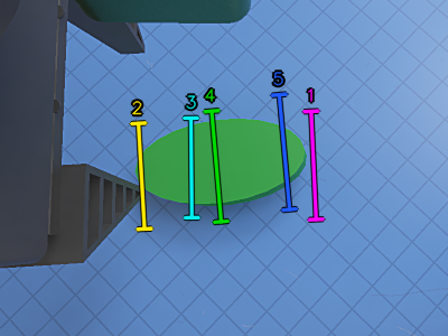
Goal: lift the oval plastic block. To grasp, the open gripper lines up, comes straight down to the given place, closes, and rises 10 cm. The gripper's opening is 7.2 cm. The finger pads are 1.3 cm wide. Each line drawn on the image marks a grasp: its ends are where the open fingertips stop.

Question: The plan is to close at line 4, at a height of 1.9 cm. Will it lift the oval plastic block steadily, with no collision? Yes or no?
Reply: Yes
